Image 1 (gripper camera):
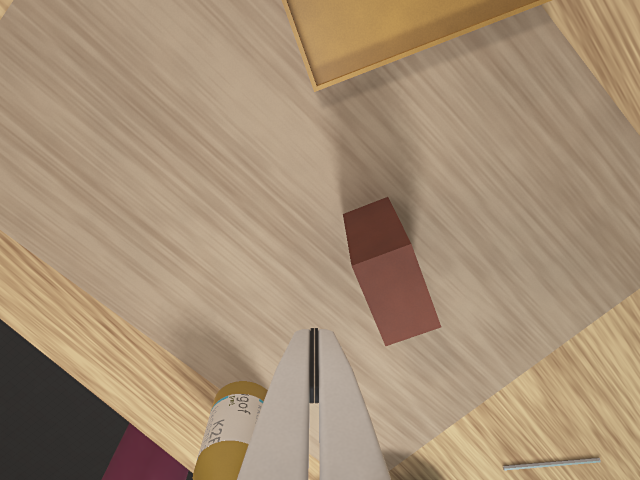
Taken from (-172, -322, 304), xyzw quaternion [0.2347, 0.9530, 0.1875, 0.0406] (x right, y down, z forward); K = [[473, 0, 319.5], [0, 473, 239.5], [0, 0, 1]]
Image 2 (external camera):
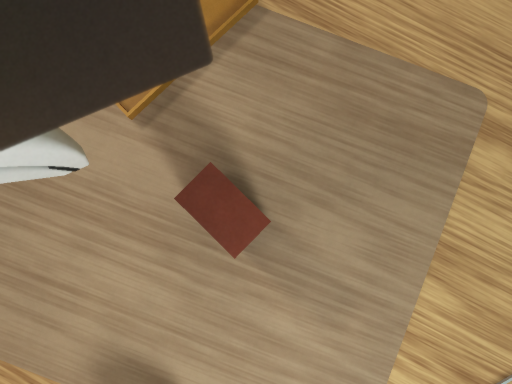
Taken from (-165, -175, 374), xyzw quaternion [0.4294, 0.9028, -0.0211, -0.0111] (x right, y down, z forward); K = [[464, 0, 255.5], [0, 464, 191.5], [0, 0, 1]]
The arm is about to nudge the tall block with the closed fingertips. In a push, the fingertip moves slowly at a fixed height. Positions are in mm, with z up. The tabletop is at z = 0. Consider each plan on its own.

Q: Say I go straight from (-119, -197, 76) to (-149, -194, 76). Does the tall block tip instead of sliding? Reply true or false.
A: true

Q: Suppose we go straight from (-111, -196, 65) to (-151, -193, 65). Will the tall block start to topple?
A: Yes

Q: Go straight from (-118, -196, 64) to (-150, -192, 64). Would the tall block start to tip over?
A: Yes

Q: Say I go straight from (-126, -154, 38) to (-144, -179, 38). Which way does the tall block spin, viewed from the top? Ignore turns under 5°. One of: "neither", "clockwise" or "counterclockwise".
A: neither
